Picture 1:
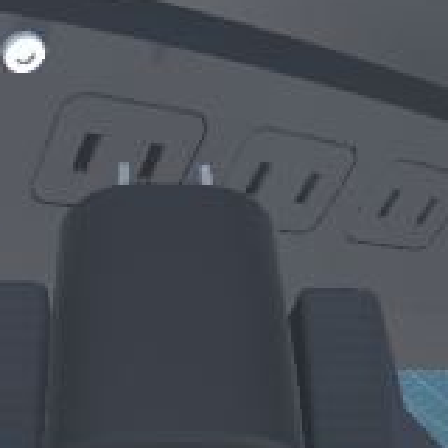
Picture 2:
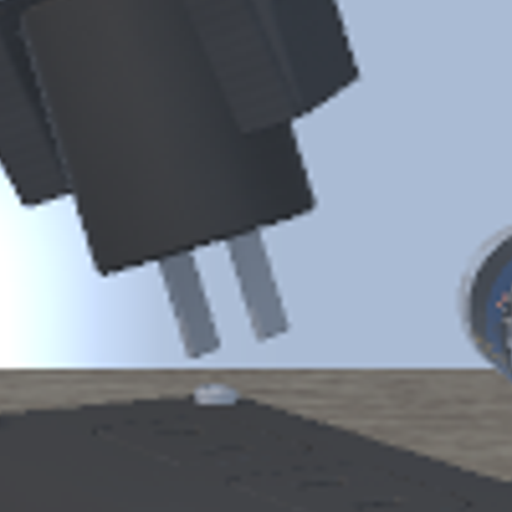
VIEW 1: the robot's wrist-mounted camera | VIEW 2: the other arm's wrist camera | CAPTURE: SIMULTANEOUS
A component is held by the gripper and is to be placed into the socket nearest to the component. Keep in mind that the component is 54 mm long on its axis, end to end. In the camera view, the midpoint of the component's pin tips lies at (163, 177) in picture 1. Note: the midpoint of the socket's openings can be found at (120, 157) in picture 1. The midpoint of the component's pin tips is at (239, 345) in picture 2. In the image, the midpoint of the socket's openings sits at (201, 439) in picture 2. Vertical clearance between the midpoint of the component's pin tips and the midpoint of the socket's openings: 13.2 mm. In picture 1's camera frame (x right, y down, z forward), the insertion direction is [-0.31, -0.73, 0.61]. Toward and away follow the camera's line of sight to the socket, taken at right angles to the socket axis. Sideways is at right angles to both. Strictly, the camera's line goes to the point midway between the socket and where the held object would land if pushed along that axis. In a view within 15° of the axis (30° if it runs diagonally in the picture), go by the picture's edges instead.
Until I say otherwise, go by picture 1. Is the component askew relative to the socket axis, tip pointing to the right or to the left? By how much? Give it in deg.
Right, 20°
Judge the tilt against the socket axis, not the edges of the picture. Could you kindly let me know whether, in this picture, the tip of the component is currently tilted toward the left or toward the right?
The tip is tilted toward the right.
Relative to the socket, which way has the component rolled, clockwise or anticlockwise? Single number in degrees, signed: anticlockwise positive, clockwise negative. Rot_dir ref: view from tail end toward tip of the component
+22
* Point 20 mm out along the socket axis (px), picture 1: (160, 229)
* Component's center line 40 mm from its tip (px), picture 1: (170, 392)
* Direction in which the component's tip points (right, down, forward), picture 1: [0.01, -0.83, 0.55]
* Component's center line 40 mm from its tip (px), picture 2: (156, 77)
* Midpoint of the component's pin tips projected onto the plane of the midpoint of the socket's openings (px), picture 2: (236, 437)
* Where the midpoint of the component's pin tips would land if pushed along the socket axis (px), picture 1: (136, 133)
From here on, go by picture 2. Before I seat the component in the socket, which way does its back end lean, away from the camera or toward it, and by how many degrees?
Away from the camera, by 6 degrees.
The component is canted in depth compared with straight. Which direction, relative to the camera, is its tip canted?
Toward the camera
